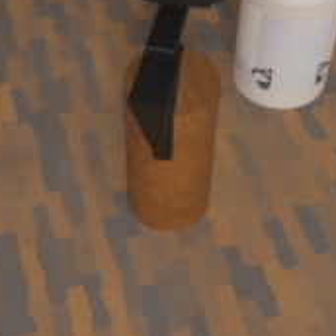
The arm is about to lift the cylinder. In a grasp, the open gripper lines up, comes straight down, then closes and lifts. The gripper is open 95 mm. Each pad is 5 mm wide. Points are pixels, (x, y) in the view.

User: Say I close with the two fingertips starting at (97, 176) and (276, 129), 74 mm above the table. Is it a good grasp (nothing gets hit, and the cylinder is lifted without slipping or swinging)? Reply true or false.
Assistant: false
